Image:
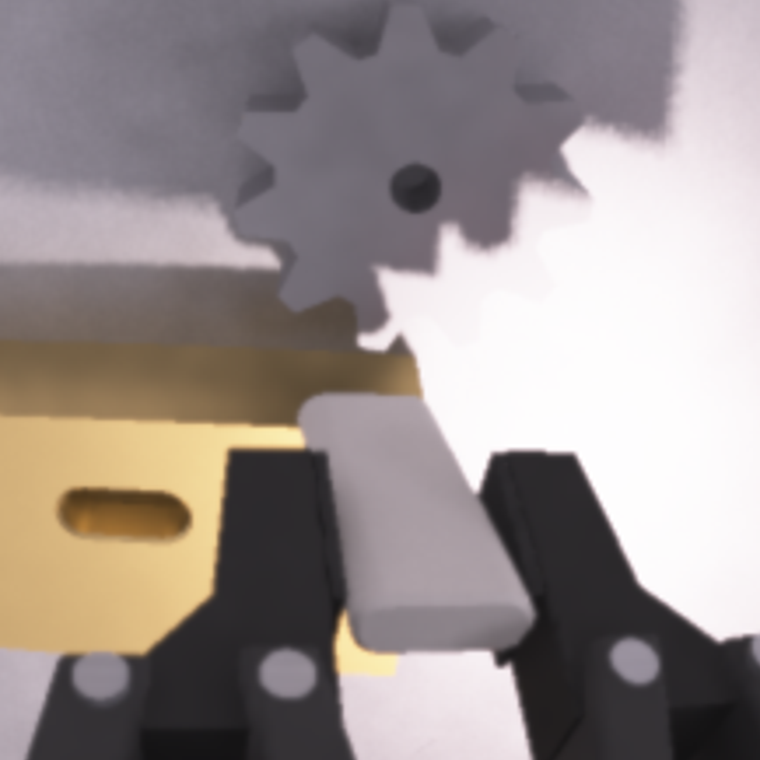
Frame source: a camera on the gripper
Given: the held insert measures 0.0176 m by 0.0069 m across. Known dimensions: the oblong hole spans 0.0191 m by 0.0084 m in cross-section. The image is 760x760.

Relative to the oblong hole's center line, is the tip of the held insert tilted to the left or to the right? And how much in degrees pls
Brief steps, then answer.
Tip at [365, 416]
30 mm back along its center line: [414, 544]
If it were straight, that would be at [373, 563]
The difference has a component of 35.5 px to the right
At about 9.55 px/mm, that's 35.5 / 9.55 = 3.7 mm
Its back end leans asin(3.7 / 30) = 7° that way, so its tip points to the left
Answer: Left, 7 degrees
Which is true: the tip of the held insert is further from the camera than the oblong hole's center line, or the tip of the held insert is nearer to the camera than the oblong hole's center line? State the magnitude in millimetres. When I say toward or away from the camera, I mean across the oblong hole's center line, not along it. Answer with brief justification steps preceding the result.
Tip at [365, 416], oblong hole at [123, 515]
Gap along the axis ≈ 2.4 mm
Pushed straight in, it lands at [364, 407]
Its miss has a component of 142.8 px nearer to the camera
Scale that way ≈ 6.13 px/mm
Offset = 142.8 / 6.13 = 23.3 mm
Answer: Nearer, 23.3 mm
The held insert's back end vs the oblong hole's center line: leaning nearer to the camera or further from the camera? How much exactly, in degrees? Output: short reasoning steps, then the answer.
Tip at [365, 416]
30 mm back along its center line: [414, 544]
If it were straight, that would be at [373, 563]
The difference has a component of 22.4 px nearer to the camera
At about 7.86 px/mm, that's 22.4 / 7.86 = 2.8 mm
Its back end leans asin(2.8 / 30) = 5° that way, so its tip points further from the camera
Answer: Nearer, 5 degrees
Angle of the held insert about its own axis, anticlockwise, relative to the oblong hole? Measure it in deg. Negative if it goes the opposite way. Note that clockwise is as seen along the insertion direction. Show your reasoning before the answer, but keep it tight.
Across its tip, its midline runs from [304, 416] to [424, 417]
Matched to the oblong hole, that would run from [304, 417] to [424, 416]
So it's rolled about 1° clockwise
Answer: -1
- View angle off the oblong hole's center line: 38 degrees
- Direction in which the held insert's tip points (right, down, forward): [0.00, -0.50, 0.86]
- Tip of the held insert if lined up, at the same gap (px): [120, 525]
